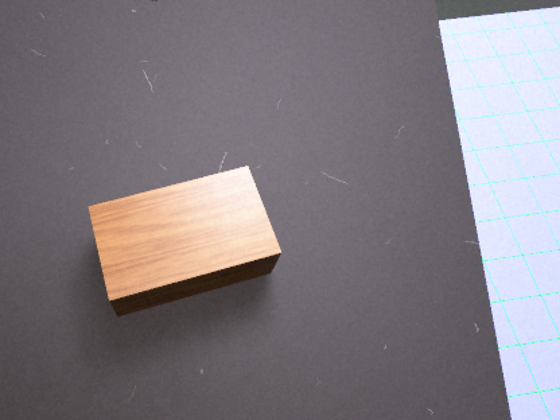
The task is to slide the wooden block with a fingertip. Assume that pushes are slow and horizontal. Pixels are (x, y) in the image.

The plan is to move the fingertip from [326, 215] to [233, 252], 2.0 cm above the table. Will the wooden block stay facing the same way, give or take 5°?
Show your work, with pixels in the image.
In the image, it goes mostly left.
The center of mass is at [182, 241].
The push's line passes below the center of mass.
Pushing left, below the center of mass, turns it clockwise.
Answer: No
